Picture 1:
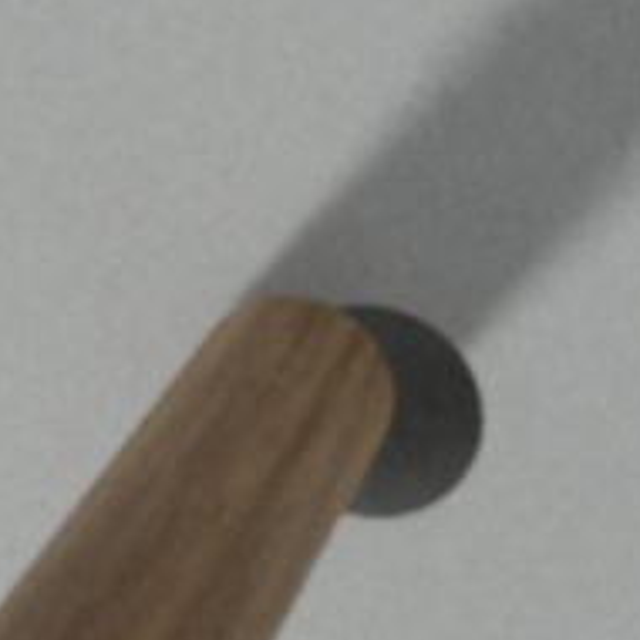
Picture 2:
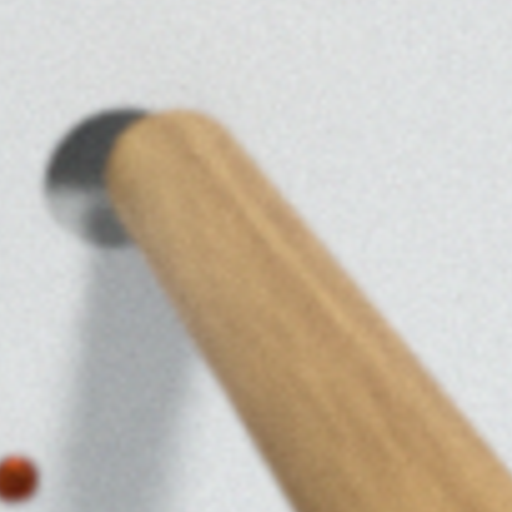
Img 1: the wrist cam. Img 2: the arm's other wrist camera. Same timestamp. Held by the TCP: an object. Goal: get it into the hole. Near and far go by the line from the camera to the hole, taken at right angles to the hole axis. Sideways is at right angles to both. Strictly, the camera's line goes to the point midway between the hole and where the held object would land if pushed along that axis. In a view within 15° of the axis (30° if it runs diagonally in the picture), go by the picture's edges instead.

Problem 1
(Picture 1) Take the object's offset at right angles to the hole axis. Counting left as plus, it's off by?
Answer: 4 mm

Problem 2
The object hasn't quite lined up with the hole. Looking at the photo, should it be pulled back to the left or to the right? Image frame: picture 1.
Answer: It should be pulled back to the right.

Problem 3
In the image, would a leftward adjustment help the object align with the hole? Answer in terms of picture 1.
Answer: No

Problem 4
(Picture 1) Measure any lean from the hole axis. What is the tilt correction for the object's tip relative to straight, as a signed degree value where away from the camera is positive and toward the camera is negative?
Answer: +2°

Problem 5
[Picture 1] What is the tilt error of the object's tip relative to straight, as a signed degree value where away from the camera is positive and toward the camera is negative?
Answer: -2°
